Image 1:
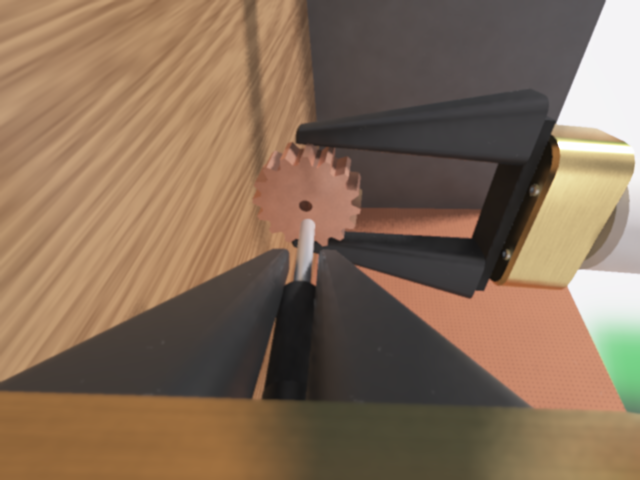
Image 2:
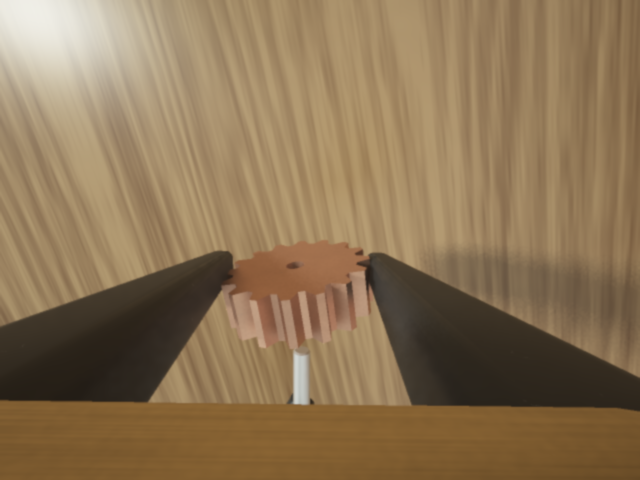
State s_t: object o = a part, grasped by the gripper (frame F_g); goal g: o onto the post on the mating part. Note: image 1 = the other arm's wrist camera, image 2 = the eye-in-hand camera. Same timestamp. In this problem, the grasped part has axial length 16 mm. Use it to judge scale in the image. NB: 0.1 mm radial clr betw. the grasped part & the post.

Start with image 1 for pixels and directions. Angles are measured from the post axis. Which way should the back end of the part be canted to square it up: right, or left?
It should be canted left.
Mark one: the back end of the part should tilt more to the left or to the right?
left
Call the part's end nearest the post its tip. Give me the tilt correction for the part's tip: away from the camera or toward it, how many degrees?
Toward the camera, 8°
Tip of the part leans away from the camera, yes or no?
Yes
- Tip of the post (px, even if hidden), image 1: (307, 224)
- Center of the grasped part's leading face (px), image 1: (305, 206)
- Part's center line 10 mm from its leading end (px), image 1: (309, 194)
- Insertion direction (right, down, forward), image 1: [-0.02, 0.55, -0.84]
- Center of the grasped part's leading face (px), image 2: (301, 305)
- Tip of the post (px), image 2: (301, 349)
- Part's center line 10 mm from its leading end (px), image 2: (297, 280)
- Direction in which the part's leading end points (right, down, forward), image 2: [0.13, 0.94, 0.32]
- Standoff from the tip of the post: 16.0 mm
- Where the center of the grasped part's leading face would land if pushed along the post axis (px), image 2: (301, 347)
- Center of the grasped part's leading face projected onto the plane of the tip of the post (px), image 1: (303, 224)
